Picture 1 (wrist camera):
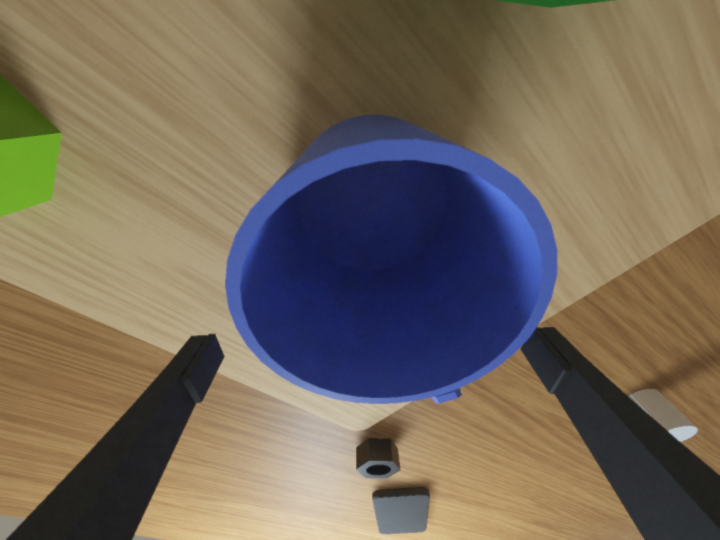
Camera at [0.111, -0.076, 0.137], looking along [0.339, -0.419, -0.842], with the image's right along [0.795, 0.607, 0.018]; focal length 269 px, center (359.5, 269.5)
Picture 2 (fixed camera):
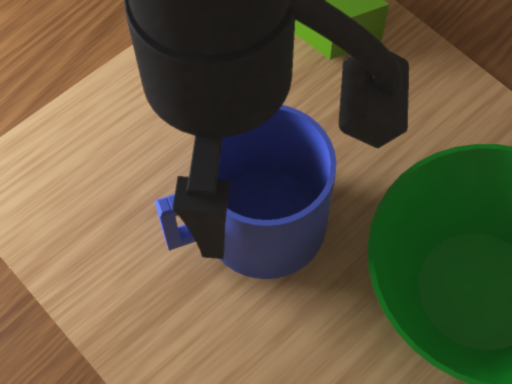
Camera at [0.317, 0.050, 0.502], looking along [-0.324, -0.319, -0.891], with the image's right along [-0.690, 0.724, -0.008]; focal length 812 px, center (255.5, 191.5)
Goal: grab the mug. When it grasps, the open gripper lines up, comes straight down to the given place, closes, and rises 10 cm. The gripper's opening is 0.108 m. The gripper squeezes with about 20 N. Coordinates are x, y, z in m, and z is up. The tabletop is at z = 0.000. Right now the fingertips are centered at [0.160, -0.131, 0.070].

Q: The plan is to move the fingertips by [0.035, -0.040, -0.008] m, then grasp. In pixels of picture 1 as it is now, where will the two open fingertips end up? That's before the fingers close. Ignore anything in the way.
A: [266, 406] and [488, 401]

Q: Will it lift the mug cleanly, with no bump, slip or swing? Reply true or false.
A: false

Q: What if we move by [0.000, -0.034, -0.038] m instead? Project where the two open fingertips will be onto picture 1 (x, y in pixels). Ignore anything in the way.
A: [226, 324] and [430, 319]

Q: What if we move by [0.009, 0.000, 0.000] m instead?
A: [244, 354] and [538, 347]

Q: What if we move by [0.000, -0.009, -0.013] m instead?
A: [225, 331] and [489, 325]

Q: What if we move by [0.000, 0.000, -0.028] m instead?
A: [247, 295] and [490, 290]
